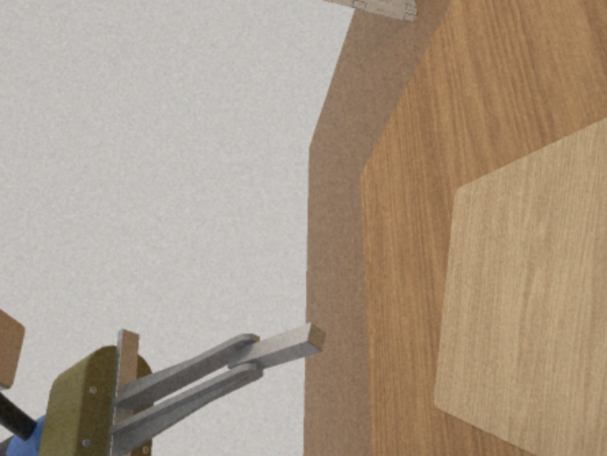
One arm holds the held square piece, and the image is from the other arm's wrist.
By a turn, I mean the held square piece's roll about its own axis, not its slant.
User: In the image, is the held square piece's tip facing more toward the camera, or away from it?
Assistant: Toward
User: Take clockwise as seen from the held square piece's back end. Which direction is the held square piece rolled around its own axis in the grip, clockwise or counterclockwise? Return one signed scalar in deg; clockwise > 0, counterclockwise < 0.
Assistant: -17
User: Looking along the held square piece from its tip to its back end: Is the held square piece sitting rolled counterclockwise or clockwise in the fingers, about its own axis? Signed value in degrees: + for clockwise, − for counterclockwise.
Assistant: 17
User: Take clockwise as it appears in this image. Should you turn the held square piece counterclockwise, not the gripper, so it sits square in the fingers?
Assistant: Yes
